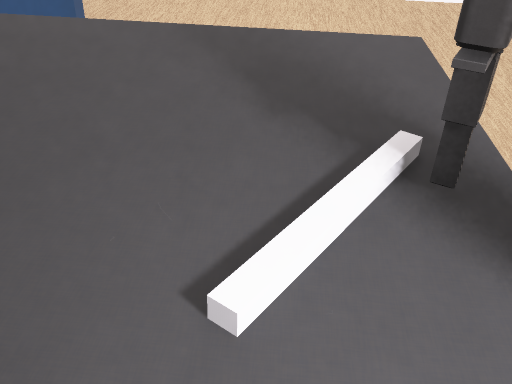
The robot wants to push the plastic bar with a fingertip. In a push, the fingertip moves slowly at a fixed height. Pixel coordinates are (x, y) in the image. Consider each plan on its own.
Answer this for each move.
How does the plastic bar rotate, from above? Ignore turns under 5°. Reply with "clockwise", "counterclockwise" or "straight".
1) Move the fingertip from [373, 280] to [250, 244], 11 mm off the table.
clockwise
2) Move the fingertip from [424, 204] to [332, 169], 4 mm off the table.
counterclockwise
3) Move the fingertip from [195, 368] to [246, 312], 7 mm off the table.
straight
